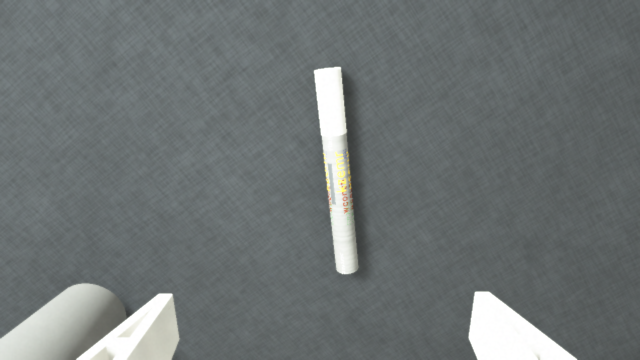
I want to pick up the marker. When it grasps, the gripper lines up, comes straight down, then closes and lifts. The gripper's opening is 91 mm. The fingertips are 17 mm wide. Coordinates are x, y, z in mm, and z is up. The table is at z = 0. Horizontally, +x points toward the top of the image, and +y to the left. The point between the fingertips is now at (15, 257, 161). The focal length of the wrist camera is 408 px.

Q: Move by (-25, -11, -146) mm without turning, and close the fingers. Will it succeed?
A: No

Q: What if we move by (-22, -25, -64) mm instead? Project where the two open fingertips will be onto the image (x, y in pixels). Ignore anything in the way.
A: (278, 268) and (471, 267)

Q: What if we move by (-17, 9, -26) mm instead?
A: (182, 310) and (420, 308)

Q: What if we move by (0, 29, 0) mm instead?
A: (81, 316) and (377, 315)
